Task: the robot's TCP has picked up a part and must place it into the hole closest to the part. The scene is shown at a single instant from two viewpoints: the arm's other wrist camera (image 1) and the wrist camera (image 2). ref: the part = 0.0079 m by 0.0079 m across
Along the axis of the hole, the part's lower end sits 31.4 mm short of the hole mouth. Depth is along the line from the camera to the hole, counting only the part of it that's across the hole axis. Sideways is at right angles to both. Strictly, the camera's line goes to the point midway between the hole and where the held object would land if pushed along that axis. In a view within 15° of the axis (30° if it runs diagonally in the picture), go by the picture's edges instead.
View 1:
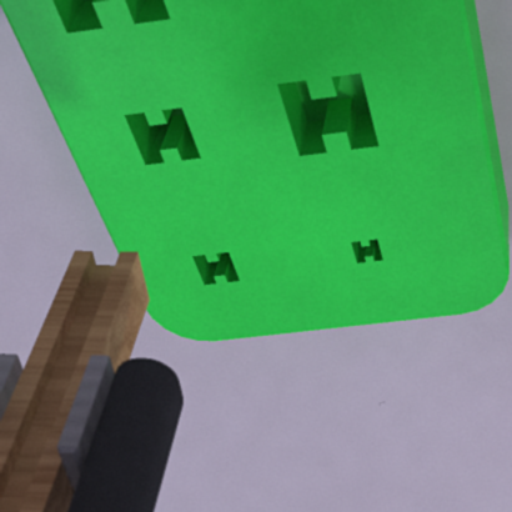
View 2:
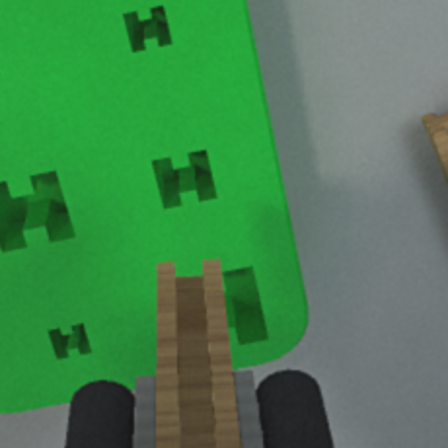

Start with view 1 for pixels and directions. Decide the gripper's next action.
Twist the part 10° counterclockwise, as seen from its rear end. Then push it straight in.
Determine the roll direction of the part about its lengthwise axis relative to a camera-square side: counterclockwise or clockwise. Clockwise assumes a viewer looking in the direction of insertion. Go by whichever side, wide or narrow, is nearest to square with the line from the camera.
counterclockwise
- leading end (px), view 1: (113,274)
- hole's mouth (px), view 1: (163,137)
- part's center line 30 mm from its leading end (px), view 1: (46,449)
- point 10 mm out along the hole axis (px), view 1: (148,175)
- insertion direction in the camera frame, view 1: [0.00, -0.69, 0.72]
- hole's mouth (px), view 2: (184,179)
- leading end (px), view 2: (189,287)
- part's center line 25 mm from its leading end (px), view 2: (197,421)
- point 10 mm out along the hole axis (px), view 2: (186,210)
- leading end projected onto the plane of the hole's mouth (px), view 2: (183,176)
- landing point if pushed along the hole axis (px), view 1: (164,140)
